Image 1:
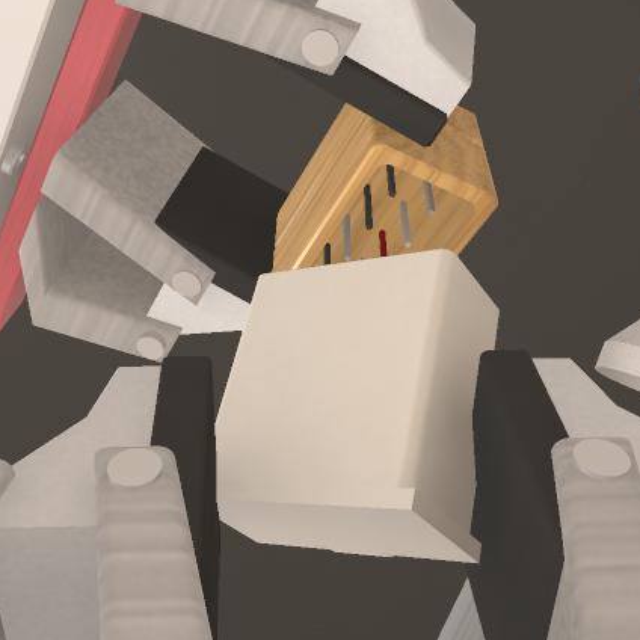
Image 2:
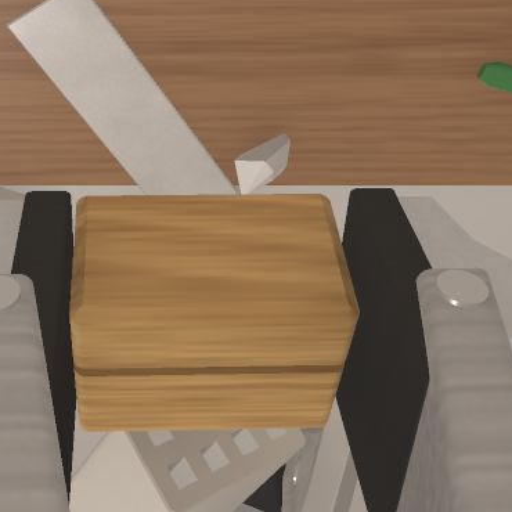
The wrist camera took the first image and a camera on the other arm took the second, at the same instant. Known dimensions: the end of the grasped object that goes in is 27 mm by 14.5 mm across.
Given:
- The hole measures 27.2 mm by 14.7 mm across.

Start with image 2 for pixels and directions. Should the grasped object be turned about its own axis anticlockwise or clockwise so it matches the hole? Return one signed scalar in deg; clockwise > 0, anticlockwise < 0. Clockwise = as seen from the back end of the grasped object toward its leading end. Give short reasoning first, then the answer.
Across its leading end, its midline runs from (189,383) to (247,477)
Matched to the hole, that would run from (213,381) to (222,480)
So it's rolled about 32° clockwise
Final answer: -32

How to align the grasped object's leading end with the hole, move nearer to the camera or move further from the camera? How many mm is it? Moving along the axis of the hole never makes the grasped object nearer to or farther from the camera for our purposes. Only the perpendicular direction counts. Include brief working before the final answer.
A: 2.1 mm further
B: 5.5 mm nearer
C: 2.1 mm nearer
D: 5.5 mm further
Image 2: leading end at (217,428), hole at (199,364)
Image 1: leading end at (375,292), hole at (377,258)
Let g be the gap along the axis, d the offset away from image 2's camera, and s the offset to the right in image 2
s ≈ 3.4 mm
In image 2 it looks 8.2 mm out along the axis: 0.54 g - 0.84 d + 0.02 s = 8.2
In image 1 it looks 4.1 mm out along the axis: 0.61 g + 0.31 d - 0.73 s = 4.1
Solving: g = 11.8 mm, d = -2.1 mm
Final answer: A

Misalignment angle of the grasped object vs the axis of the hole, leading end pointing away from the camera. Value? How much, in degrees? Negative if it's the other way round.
6

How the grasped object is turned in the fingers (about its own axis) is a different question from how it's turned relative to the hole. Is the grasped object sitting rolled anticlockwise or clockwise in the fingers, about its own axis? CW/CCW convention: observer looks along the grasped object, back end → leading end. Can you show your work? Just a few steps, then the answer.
Across its leading end, its midline runs from (189,383) to (247,477)
Square in the fingers, that would run from (173,400) to (262,456)
So it's rolled about 35° anticlockwise
Final answer: anticlockwise

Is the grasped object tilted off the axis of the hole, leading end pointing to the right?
yes

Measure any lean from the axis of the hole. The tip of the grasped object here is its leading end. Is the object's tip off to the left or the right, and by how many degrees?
The right, 23°
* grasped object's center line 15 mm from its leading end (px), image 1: (350,404)
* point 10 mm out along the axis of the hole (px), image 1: (381,307)
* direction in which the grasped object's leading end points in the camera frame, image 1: [0.25, -0.83, 0.50]
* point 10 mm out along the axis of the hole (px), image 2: (195,404)
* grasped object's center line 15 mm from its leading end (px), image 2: (171,478)
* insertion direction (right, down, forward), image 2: [0.01, -0.77, -0.63]
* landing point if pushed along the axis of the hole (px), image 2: (223,382)
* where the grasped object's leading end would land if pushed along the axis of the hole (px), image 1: (371,235)

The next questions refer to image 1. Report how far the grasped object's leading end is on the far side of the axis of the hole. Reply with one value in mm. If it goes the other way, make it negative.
-4.0

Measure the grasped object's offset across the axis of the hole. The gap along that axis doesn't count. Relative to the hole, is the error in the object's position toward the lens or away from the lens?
Toward the lens

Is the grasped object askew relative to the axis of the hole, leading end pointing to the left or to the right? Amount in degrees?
14° right

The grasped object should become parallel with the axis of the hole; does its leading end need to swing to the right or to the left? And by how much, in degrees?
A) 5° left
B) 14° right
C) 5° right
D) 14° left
D
